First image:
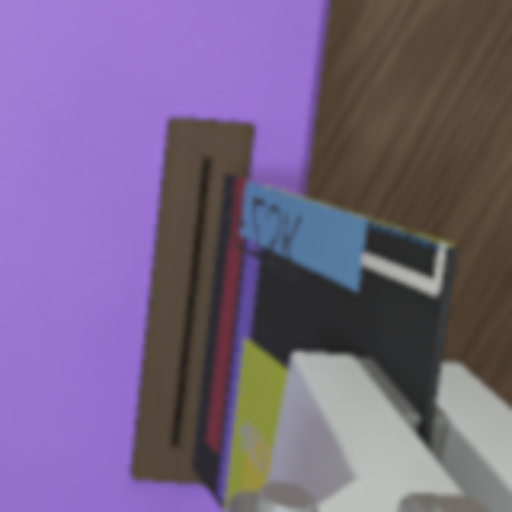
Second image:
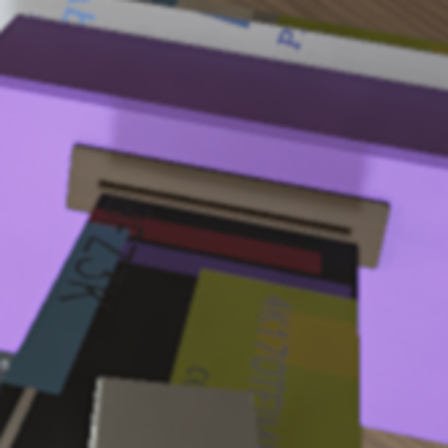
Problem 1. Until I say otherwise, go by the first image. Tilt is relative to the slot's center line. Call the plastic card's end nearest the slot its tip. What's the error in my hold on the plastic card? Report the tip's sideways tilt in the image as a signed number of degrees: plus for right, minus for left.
-1.7°
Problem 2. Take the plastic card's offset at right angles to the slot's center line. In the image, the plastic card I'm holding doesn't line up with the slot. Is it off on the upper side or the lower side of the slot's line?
lower
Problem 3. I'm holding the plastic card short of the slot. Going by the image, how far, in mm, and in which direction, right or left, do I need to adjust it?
1.7 mm, left
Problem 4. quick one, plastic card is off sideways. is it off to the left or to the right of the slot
to the right
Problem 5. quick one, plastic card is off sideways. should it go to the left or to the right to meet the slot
to the left
